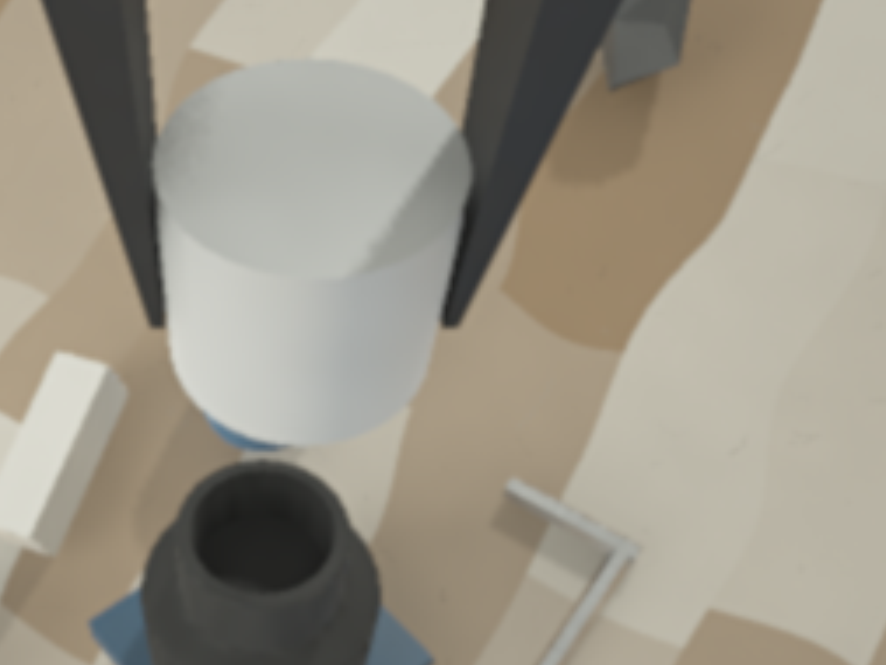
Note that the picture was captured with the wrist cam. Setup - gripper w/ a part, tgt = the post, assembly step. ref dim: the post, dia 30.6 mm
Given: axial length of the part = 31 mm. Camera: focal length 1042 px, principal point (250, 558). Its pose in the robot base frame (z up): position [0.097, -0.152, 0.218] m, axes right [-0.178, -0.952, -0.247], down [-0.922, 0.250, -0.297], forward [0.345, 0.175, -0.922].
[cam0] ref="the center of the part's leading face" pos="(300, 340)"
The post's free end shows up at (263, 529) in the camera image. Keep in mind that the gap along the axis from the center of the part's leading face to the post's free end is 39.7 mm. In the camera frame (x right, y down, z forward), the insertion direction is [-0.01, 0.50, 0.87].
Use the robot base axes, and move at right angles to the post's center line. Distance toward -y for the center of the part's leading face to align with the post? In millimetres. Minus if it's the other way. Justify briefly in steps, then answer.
Move to the right ≈ -4.2 mm, along [-0.24, -0.94, -0.24]
Move further from the camera ≈ -7.5 mm, along [0.96, -0.18, -0.22]
y: -4.2 × -0.94 + -7.5 × -0.18 = 5.3 mm
Answer: -5.3
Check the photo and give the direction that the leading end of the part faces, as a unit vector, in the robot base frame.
[-0.14, 0.27, -0.95]
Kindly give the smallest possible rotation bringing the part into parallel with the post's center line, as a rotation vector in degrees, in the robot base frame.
[1, 1, 0]
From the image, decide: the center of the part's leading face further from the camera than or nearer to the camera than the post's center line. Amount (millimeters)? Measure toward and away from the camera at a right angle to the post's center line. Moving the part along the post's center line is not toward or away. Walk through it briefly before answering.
Leading end at (300, 340), post at (263, 529)
Gap along the axis ≈ 39.7 mm
Pushed straight on, it lands at (289, 494)
Its miss has a component of 36.2 px further from the camera
Scale that way ≈ 4.85 px/mm
Offset = 36.2 / 4.85 = 7.5 mm
Answer: Further, 7.5 mm
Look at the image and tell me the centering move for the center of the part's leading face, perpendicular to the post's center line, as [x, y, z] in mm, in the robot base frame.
[-6.2, 5.3, 2.6]
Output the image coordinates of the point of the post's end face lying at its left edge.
(178, 525)
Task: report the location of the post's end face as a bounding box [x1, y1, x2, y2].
[177, 460, 348, 605]
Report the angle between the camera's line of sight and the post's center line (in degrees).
32 degrees
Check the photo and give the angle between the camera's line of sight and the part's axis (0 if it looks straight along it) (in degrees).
41 degrees
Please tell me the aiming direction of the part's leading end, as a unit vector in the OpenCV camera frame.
[0.00, 0.48, 0.88]
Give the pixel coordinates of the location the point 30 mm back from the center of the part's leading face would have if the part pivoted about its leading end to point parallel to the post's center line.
(313, 166)
